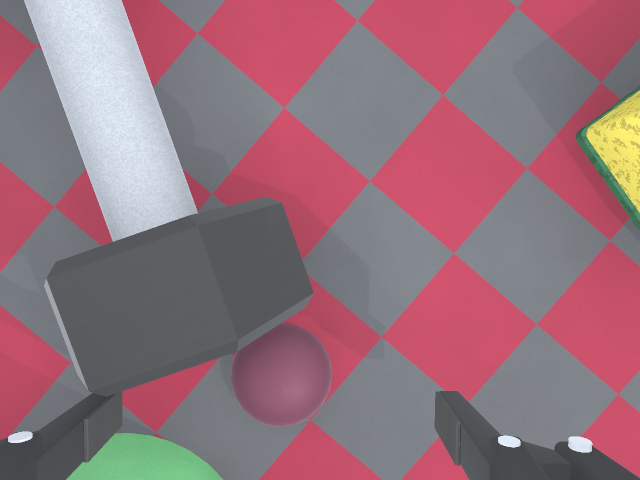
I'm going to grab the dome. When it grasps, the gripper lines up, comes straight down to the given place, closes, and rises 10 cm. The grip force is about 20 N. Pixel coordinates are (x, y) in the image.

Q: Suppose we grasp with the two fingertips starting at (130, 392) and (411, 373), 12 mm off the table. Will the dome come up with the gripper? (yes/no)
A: no
